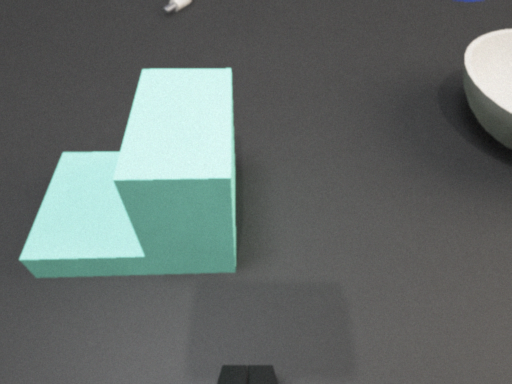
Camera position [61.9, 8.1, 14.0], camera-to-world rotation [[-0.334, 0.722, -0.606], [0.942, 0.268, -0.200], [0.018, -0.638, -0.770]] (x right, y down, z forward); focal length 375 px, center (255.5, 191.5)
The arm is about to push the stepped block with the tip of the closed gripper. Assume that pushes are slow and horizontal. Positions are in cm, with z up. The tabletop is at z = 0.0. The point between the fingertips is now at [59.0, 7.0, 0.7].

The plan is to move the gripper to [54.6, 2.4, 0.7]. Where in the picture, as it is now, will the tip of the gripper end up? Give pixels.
[180, 232]

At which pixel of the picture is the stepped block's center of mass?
[167, 183]

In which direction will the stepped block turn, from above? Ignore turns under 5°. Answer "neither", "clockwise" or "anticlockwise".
neither
